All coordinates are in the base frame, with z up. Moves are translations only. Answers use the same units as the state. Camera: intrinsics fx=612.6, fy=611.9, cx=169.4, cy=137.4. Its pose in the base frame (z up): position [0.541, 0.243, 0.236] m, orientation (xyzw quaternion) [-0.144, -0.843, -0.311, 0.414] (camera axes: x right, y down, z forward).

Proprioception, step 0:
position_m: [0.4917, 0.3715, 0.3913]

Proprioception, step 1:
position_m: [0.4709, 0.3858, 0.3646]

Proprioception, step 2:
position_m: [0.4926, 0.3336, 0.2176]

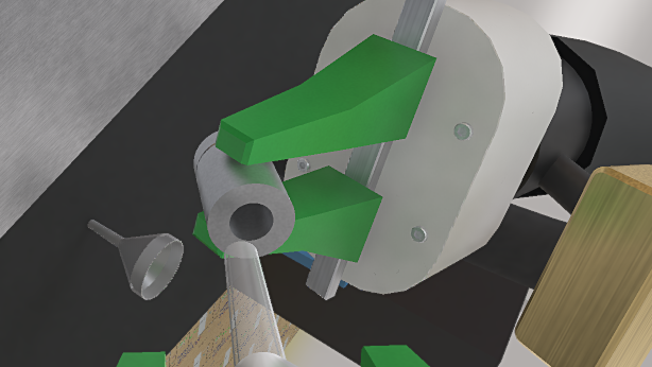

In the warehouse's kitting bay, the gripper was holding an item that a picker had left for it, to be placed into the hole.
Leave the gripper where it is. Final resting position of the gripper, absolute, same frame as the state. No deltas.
[0.4926, 0.3336, 0.2176]
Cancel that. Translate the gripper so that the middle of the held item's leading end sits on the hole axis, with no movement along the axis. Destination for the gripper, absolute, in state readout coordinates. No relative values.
[0.4896, 0.3331, 0.2207]
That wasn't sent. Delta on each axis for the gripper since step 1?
[0.0217, -0.0522, -0.1470]
